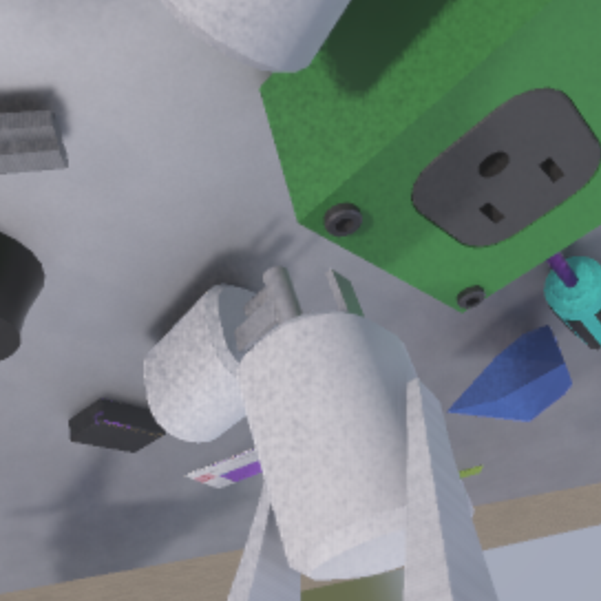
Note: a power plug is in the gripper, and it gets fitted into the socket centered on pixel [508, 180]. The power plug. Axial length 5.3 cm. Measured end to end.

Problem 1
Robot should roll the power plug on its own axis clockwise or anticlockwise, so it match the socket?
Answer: anticlockwise
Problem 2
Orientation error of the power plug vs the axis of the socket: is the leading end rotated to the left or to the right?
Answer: left
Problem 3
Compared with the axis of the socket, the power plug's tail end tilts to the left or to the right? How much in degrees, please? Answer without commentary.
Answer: right, 4°
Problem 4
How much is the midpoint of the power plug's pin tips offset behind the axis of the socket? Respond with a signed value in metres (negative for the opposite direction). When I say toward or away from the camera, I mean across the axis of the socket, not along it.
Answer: +0.0006
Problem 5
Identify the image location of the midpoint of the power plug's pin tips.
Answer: (295, 284)
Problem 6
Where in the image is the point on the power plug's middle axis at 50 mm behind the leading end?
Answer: (384, 534)
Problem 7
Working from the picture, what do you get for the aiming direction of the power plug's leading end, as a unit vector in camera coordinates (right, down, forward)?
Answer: [-0.32, -0.86, 0.39]
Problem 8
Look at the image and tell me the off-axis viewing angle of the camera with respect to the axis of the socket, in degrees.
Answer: 53°
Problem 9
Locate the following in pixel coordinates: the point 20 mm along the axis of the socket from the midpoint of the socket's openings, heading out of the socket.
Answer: (551, 269)
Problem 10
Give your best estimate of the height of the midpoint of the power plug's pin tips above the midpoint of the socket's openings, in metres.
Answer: 0.0032 m
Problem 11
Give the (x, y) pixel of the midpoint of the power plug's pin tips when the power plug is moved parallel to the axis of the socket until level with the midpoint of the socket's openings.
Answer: (292, 271)
